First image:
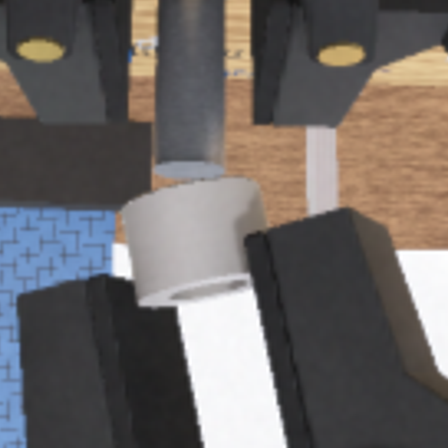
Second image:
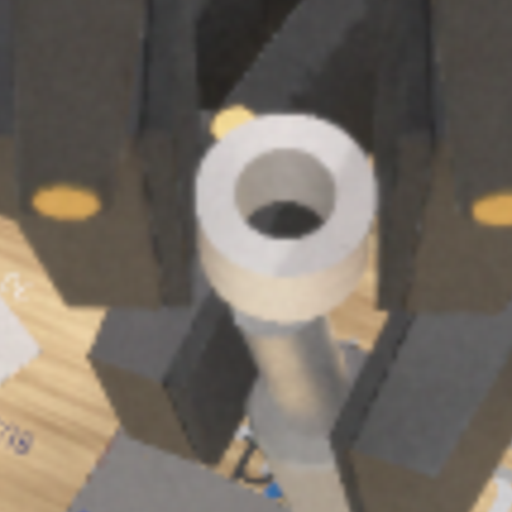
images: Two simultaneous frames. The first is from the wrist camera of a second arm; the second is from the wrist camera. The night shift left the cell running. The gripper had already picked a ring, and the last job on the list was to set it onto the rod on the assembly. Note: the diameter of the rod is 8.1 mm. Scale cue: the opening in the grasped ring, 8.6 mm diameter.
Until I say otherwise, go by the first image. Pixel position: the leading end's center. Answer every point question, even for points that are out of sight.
(190, 197)
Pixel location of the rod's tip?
(189, 170)
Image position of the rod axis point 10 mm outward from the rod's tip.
(187, 258)
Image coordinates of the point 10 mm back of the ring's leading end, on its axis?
(207, 286)
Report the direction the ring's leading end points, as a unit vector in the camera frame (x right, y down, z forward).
[-0.19, -0.93, 0.33]
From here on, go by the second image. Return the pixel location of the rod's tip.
(274, 298)
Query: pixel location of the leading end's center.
(284, 244)
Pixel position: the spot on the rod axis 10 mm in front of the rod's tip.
(253, 245)
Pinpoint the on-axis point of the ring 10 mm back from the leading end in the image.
(285, 195)
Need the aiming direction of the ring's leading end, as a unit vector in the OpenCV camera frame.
[-0.01, 0.42, 0.91]
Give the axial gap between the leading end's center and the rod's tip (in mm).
4.0 mm
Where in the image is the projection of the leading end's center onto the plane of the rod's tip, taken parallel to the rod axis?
(292, 264)
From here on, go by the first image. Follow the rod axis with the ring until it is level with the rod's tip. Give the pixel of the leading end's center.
(190, 162)
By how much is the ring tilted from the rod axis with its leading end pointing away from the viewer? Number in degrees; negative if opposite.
0
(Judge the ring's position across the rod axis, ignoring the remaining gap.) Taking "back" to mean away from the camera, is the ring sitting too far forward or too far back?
too far forward
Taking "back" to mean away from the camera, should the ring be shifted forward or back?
back
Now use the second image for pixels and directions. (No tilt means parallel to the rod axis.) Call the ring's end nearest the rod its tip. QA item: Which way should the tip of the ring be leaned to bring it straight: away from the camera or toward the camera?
The tip should be leaned 8° toward the camera.
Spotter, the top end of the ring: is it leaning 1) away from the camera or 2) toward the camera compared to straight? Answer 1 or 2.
2
